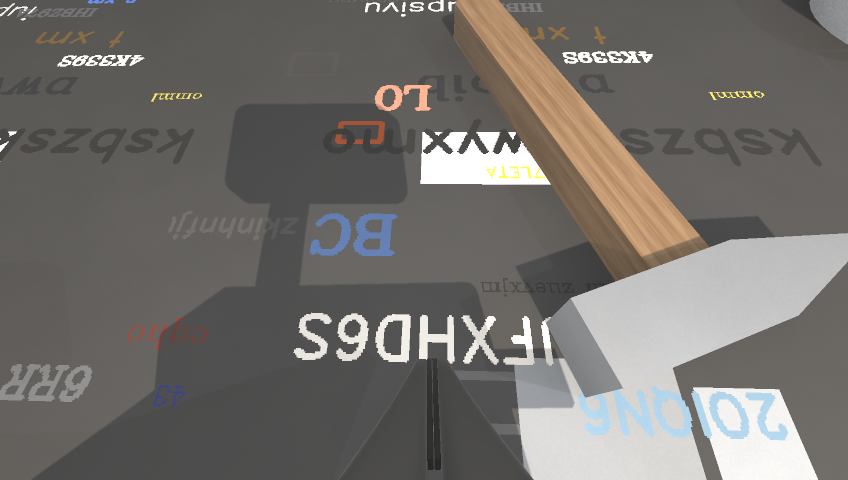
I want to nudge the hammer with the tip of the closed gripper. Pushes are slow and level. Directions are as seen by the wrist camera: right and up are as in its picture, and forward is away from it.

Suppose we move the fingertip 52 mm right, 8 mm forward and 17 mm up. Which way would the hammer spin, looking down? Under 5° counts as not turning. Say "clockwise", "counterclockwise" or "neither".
neither

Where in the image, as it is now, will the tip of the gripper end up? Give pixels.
(597, 301)

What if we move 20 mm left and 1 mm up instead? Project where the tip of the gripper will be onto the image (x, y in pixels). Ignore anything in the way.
(361, 360)

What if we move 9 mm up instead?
(431, 331)

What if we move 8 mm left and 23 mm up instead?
(404, 283)
